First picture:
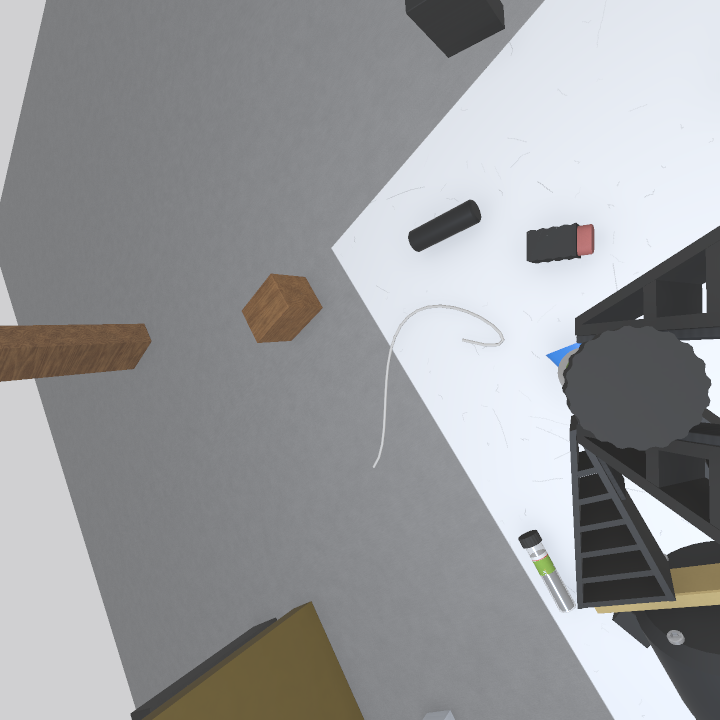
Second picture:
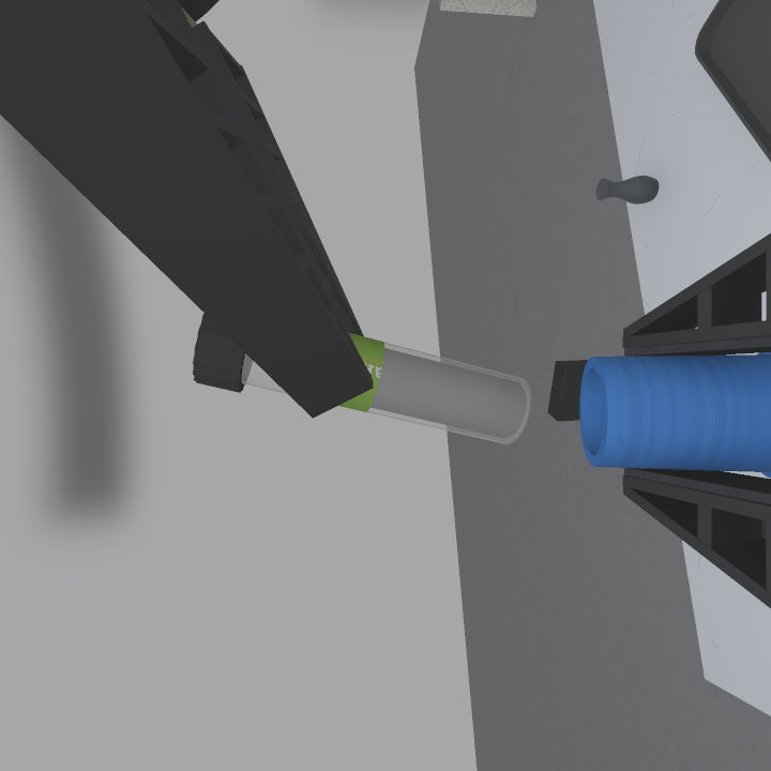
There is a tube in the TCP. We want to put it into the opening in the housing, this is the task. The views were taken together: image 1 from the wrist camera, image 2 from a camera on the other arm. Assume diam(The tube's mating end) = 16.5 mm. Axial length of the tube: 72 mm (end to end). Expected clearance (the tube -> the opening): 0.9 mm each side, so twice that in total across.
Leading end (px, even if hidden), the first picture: [585, 372]
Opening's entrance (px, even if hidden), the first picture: [615, 413]
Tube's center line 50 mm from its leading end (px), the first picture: [611, 380]
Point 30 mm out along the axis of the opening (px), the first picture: [588, 396]
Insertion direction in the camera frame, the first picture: [0.67, 0.24, 0.71]
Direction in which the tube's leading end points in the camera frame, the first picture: [0.38, -0.01, 0.93]
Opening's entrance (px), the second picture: [592, 411]
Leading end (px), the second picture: [515, 411]
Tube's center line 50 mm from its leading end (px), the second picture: [312, 361]
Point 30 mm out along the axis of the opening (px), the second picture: [448, 409]
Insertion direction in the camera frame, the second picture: [0.98, 0.00, -0.19]
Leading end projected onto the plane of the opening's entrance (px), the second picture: [579, 412]
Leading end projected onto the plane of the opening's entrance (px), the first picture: [598, 381]
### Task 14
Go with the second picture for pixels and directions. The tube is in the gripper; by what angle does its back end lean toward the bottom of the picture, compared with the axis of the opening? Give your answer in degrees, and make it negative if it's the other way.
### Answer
-12.3
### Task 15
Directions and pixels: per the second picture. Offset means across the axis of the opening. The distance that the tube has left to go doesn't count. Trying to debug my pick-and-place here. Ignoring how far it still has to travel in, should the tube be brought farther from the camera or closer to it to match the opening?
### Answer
Closer
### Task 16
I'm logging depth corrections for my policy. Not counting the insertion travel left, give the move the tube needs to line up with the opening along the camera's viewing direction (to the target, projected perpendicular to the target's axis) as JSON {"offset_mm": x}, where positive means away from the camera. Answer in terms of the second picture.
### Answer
{"offset_mm": -12}
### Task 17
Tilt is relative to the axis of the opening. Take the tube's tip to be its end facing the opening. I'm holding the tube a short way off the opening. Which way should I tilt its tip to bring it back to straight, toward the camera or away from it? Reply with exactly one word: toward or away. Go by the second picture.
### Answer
toward
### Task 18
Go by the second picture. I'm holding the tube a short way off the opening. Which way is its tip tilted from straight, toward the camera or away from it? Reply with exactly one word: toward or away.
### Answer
away
